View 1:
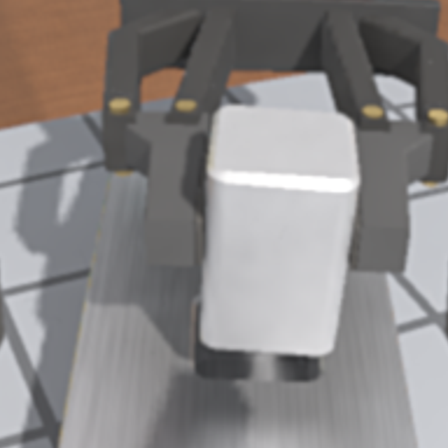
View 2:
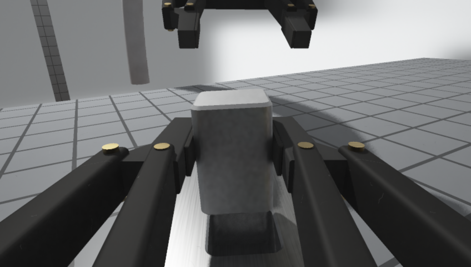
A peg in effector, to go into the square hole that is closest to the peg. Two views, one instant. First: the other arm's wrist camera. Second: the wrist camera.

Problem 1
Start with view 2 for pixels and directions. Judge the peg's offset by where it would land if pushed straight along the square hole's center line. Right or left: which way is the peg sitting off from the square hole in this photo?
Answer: left

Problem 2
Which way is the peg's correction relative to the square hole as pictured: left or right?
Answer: Right

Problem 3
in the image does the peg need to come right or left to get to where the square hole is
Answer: right

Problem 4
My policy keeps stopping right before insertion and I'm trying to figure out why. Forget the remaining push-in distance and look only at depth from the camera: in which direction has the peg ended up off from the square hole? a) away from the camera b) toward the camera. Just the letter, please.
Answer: a

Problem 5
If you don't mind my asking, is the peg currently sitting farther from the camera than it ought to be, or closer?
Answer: farther

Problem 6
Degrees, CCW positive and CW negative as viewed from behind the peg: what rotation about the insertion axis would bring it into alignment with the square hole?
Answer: 2°

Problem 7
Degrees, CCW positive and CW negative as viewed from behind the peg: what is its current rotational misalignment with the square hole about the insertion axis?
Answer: -2°
